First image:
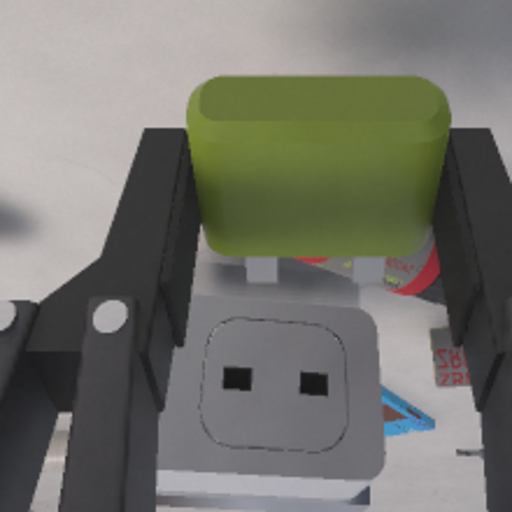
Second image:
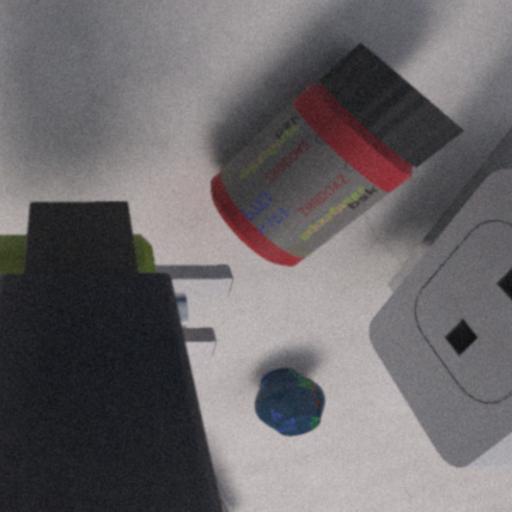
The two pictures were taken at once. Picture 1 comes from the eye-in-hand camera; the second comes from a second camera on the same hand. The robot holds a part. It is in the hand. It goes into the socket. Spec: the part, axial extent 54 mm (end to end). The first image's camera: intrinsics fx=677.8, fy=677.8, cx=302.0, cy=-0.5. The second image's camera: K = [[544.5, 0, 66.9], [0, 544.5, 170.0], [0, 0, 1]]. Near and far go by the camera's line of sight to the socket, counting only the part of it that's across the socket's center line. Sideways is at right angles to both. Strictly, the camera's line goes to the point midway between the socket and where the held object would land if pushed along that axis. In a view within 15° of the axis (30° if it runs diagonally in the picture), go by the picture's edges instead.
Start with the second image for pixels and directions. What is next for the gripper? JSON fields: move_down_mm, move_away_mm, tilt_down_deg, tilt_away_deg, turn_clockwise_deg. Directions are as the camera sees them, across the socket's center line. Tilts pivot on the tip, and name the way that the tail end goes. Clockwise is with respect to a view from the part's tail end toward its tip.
{"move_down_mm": -2.4, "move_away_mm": -1.3, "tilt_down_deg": -2, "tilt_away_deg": -12, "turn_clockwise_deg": 0}
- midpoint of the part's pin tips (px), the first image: (314, 275)
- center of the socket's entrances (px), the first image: (275, 381)
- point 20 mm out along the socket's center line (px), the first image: (287, 356)
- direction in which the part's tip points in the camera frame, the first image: [0.00, 0.79, 0.61]
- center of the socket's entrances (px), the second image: (487, 311)
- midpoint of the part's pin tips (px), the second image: (221, 313)
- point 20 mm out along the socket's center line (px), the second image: (418, 308)
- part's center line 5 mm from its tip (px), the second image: (199, 313)
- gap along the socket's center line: 70.9 mm
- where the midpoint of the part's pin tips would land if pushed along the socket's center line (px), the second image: (484, 320)
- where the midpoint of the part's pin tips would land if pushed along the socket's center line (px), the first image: (267, 384)
